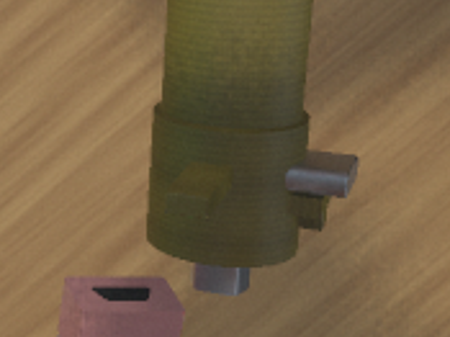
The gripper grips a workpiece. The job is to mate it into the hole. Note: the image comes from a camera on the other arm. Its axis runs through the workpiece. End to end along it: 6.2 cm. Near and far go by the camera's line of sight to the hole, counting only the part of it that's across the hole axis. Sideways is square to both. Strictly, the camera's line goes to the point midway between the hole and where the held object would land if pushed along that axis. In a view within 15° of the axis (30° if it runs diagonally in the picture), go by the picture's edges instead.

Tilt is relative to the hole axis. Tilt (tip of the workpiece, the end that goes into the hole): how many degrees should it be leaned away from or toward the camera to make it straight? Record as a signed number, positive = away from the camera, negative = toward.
4°

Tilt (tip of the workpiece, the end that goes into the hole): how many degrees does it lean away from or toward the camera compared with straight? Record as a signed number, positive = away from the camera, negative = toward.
-4°

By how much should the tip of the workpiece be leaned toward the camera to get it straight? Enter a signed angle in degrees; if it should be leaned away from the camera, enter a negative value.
-4°

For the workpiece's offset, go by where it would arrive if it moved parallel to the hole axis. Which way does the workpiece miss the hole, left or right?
right

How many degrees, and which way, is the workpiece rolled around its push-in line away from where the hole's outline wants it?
33° clockwise.

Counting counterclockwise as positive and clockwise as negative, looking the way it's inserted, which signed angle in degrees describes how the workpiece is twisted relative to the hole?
-33°

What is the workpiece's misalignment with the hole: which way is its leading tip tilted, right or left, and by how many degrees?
Right, 5 degrees
